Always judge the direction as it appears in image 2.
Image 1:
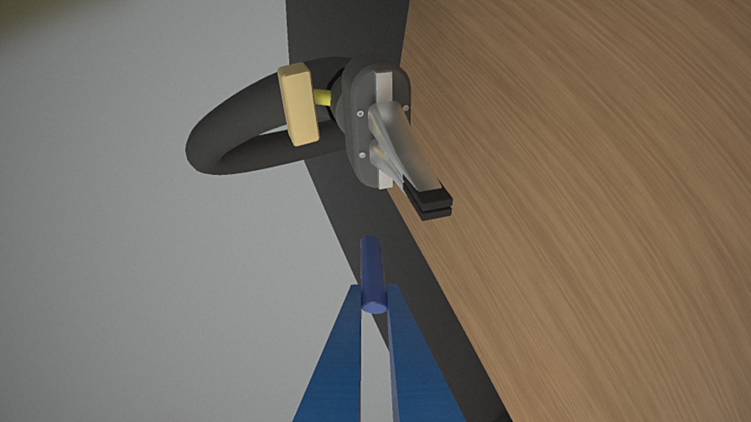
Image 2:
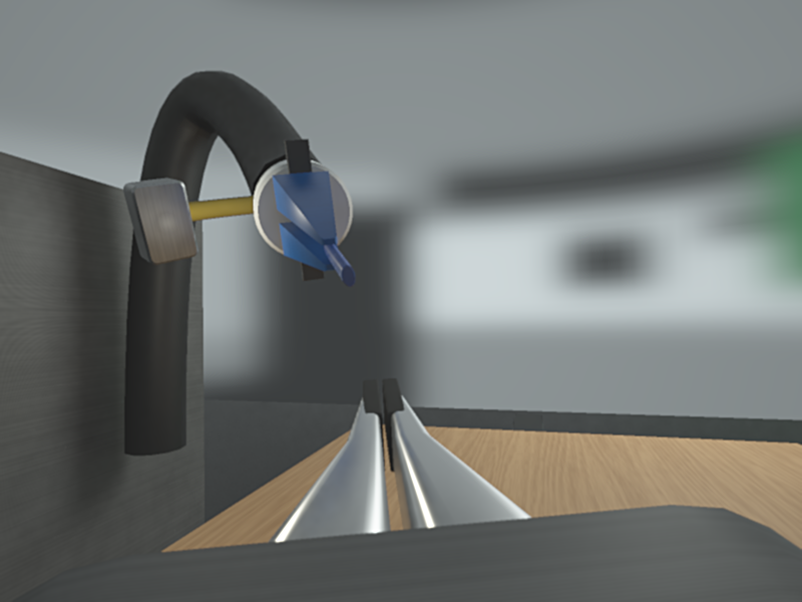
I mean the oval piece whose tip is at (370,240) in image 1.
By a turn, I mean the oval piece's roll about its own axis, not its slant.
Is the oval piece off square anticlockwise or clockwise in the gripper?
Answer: Anticlockwise
